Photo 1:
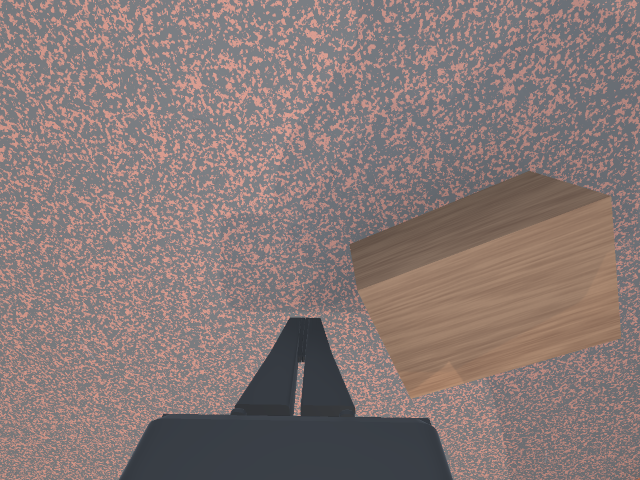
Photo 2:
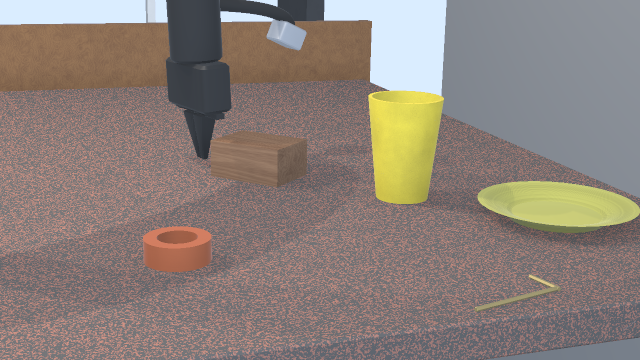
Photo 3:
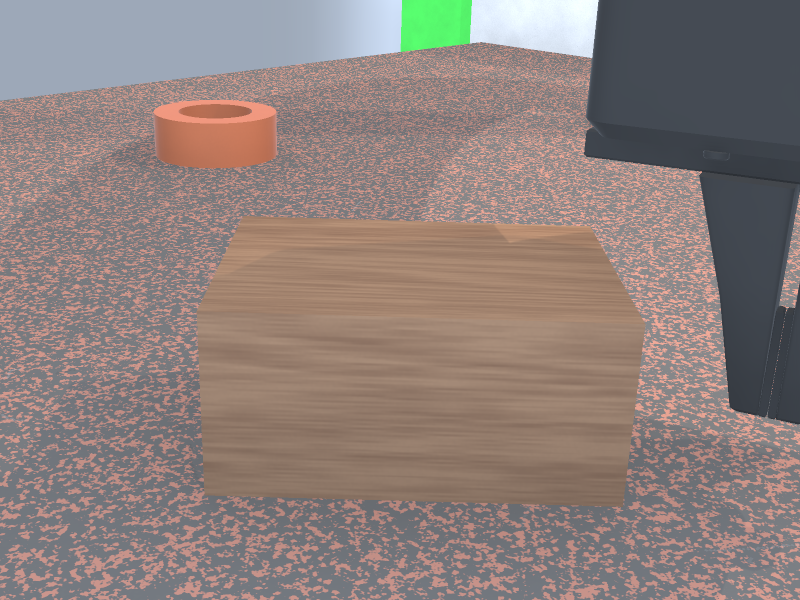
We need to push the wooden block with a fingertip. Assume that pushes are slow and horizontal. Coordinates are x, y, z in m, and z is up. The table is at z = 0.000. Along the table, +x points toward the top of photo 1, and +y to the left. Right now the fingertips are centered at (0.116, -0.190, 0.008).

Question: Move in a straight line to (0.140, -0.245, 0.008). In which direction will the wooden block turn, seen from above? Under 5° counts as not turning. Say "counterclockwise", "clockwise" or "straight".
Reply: straight

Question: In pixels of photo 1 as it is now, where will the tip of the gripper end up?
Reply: (422, 279)

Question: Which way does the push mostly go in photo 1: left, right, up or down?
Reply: right

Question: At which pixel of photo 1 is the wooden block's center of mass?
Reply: (469, 285)
